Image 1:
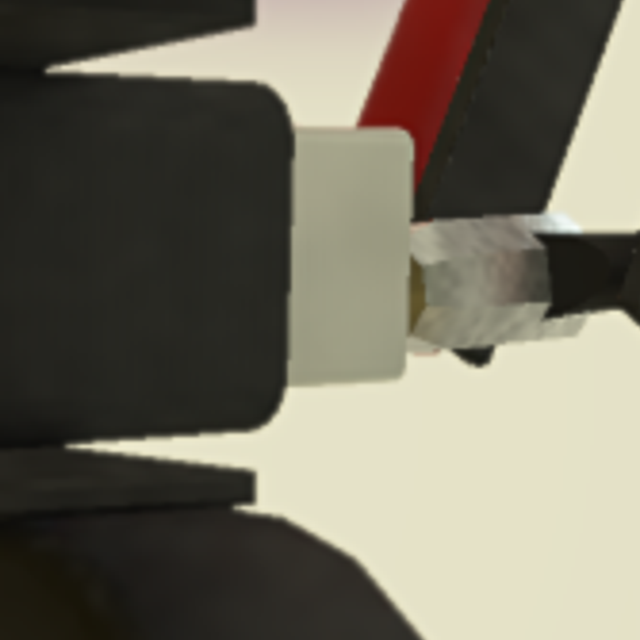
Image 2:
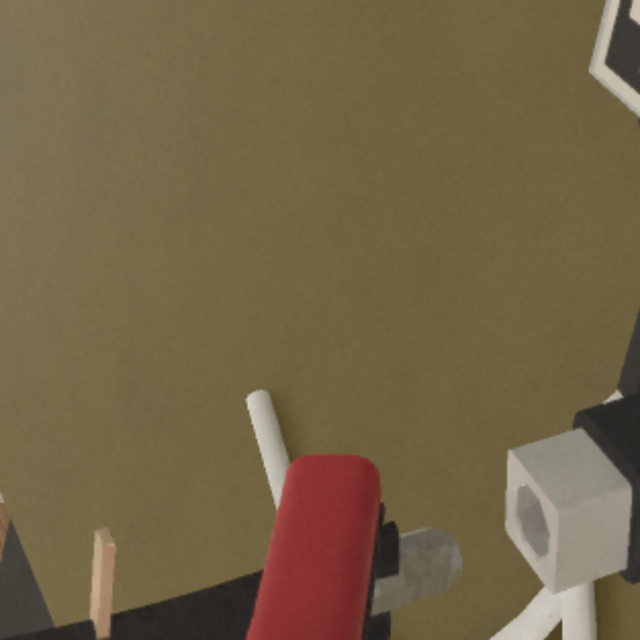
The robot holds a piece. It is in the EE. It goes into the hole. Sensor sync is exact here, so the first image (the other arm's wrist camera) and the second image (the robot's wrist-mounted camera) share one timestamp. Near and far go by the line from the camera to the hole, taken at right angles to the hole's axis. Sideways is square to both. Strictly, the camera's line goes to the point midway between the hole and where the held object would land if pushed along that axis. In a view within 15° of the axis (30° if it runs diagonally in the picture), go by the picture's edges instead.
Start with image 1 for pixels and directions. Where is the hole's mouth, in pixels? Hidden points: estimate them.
(316, 253)
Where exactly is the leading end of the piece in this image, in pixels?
(391, 290)
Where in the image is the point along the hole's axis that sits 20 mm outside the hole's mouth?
(635, 250)
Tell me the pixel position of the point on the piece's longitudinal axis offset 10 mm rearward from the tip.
(561, 276)
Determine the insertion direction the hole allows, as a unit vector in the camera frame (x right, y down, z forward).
[-0.82, 0.04, -0.57]
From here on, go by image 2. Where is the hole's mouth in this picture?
(530, 521)
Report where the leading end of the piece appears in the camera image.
(451, 554)
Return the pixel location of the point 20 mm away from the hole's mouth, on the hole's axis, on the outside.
(317, 593)
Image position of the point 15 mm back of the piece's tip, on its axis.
(292, 603)
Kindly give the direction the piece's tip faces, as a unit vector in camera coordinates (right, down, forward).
[0.85, -0.10, 0.52]
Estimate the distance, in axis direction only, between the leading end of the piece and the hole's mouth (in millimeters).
7.0
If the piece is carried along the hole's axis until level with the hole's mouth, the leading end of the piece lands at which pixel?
(521, 530)
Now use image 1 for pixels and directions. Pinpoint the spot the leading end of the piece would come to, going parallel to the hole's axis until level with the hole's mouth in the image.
(272, 293)
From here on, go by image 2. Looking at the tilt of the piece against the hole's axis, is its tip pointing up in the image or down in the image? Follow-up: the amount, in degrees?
1° down
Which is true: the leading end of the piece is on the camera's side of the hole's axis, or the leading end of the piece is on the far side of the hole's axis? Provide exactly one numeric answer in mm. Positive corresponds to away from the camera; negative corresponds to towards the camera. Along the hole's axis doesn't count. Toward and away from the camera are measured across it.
2.9
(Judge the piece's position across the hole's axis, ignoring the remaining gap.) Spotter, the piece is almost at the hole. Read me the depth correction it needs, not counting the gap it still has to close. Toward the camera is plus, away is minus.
+2.9 mm
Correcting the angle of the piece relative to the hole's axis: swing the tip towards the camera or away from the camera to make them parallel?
towards
